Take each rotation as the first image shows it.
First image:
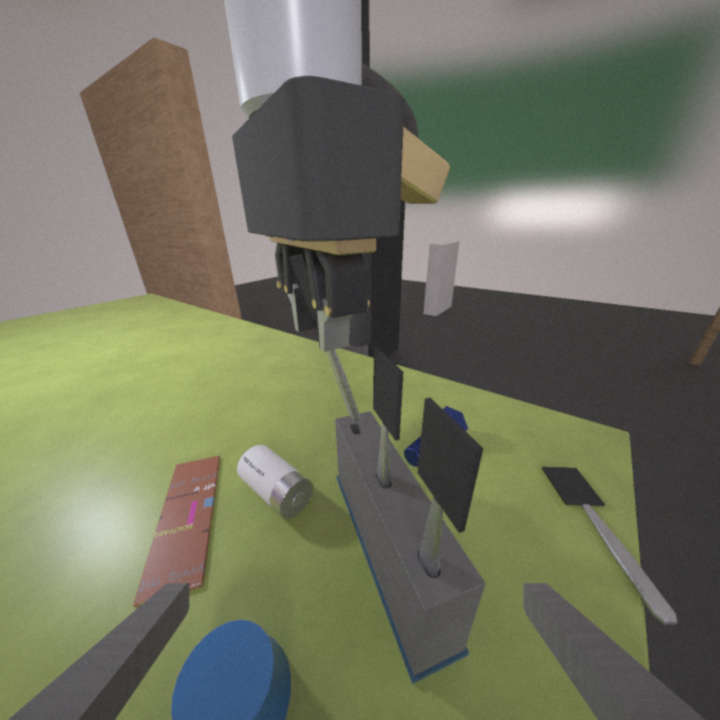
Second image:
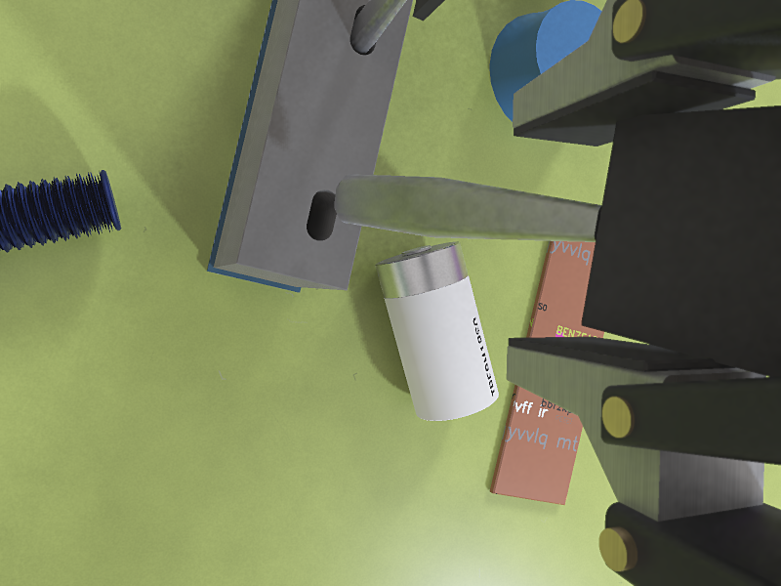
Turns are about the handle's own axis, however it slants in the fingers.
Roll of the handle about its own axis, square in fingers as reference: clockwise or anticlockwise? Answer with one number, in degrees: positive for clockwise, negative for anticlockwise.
+2
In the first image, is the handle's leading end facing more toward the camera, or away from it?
Away
